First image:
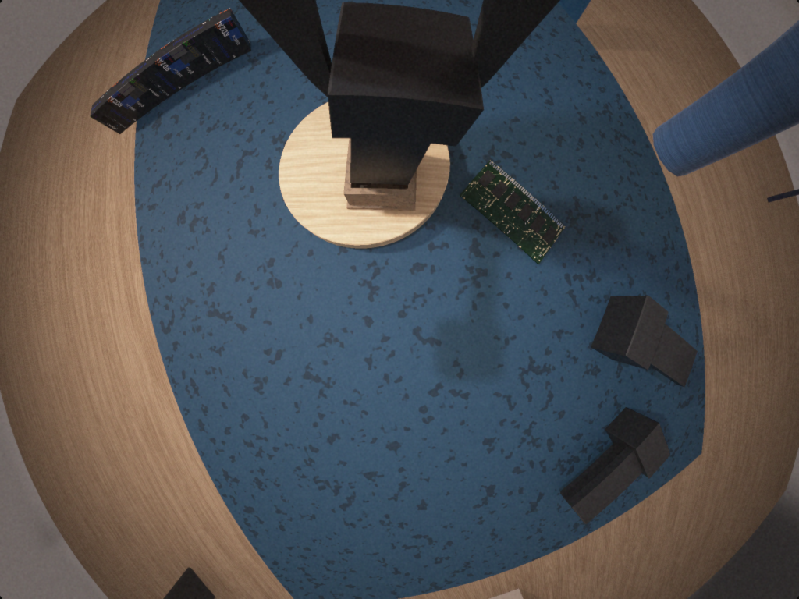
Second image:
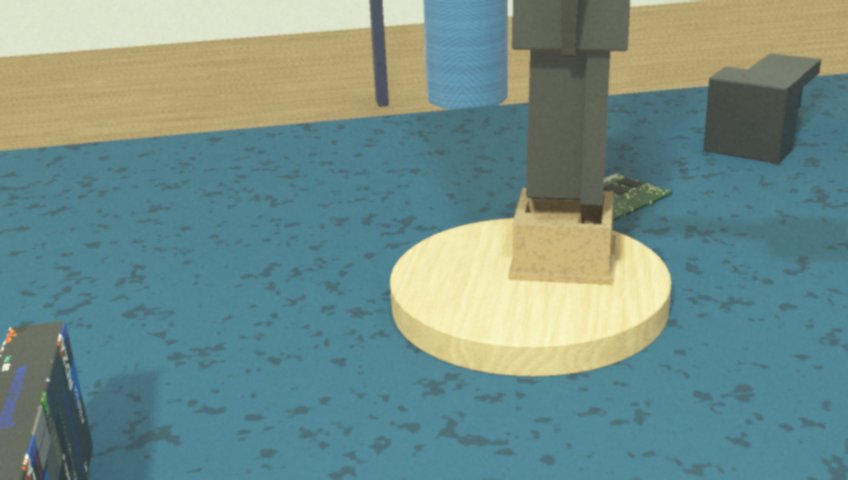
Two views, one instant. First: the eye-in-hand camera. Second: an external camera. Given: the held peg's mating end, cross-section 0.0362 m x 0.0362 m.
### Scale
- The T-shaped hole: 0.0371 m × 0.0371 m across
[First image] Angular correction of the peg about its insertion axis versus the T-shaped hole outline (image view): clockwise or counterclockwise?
clockwise

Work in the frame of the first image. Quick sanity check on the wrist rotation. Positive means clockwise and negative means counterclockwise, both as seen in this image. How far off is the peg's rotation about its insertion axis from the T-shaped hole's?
-2°

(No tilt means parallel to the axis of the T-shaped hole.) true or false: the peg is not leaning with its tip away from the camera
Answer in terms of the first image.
false

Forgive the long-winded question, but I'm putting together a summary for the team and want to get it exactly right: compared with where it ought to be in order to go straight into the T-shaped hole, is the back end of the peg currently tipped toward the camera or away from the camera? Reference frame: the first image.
Toward

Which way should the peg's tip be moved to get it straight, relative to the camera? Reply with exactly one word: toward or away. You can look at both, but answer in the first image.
toward

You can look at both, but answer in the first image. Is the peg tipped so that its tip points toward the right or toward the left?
Its tip points toward the left.
